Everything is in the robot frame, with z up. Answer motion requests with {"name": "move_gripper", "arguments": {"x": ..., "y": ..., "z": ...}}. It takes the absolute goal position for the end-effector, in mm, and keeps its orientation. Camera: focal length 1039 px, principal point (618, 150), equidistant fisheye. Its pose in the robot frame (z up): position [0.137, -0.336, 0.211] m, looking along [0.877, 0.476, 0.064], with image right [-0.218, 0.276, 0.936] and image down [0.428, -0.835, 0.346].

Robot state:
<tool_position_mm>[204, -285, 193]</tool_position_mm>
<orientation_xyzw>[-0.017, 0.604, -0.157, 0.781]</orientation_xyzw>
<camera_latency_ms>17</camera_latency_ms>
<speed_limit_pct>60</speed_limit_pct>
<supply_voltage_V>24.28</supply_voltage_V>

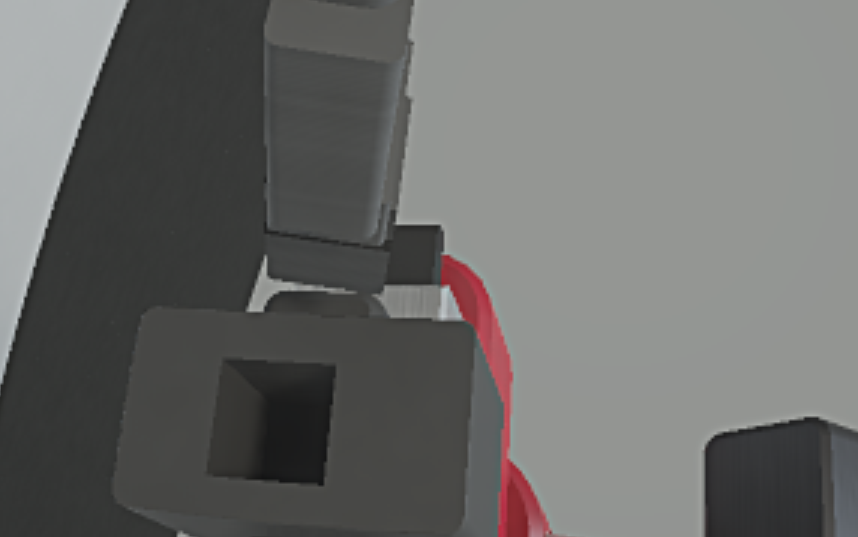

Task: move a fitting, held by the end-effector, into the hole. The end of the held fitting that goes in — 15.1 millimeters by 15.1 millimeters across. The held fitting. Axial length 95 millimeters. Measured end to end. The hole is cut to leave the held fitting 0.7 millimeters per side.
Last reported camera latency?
17 ms

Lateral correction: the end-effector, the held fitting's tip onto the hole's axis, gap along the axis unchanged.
{"name": "move_gripper", "arguments": {"x": 204, "y": -310, "z": 192}}
